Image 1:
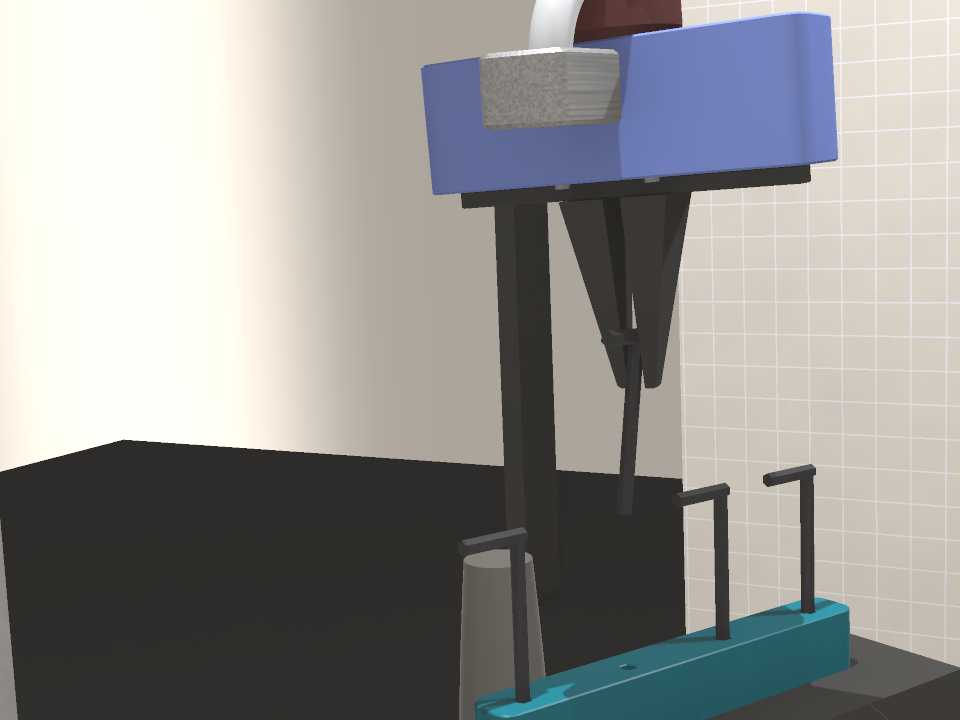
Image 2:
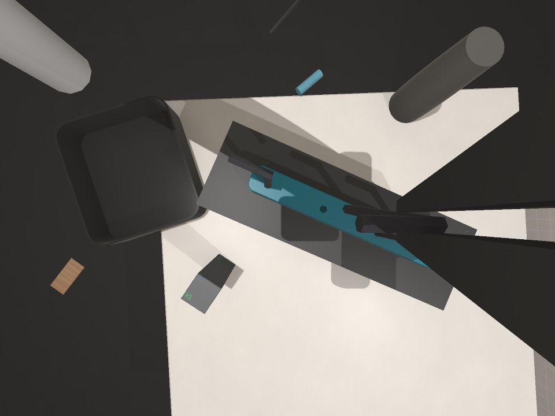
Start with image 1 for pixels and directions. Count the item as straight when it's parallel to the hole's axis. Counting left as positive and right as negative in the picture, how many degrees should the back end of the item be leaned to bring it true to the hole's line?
5°
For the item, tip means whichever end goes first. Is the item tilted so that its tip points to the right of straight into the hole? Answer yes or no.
no
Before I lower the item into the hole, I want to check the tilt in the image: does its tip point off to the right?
No
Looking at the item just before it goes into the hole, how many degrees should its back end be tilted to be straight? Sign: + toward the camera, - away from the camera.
+2°
